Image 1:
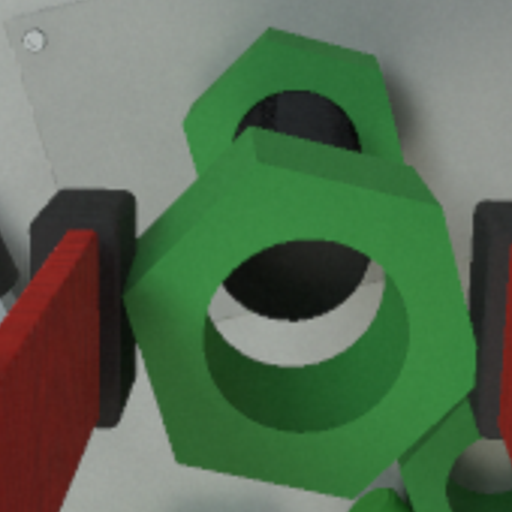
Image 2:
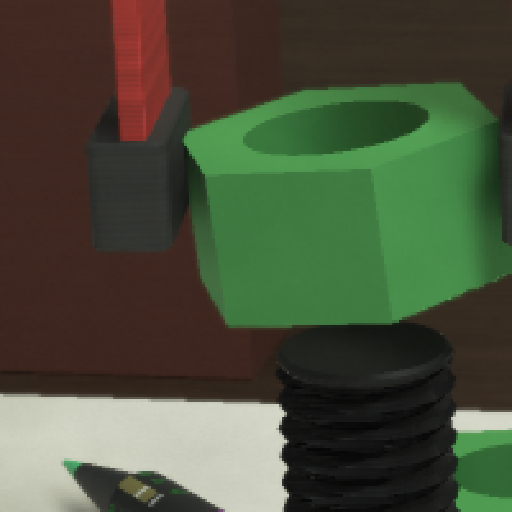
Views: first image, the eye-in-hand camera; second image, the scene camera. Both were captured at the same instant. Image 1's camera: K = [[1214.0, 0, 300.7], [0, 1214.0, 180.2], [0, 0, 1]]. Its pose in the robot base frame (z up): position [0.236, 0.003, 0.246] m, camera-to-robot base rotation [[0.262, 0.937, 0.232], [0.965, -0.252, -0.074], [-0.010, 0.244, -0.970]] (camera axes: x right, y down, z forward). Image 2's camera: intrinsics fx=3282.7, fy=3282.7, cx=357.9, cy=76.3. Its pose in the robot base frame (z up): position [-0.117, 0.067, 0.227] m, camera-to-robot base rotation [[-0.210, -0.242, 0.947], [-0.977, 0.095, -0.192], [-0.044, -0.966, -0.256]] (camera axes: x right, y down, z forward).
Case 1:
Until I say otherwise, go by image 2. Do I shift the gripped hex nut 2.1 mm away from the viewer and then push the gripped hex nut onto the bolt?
No. That move goes the wrong way. Swing the gripped hex nut's tail end 5° to the right, pivoting on its leading end. Move the gripped hex nut 2.1 mm toward the viewer. Then slide it straight on.
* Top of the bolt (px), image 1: (290, 246)
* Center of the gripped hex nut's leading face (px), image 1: (293, 281)
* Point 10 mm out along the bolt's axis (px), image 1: (288, 268)
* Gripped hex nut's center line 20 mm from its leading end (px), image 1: (306, 336)
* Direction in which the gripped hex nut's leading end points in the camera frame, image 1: [-0.08, -0.25, 0.97]
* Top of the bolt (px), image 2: (364, 346)
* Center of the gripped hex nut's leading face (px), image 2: (357, 275)
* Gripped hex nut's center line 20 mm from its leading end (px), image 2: (336, 130)
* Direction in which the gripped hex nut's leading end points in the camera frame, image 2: [0.13, 0.96, 0.24]
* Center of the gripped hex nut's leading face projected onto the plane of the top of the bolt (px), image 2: (360, 341)
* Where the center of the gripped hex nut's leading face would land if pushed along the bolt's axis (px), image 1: (294, 260)
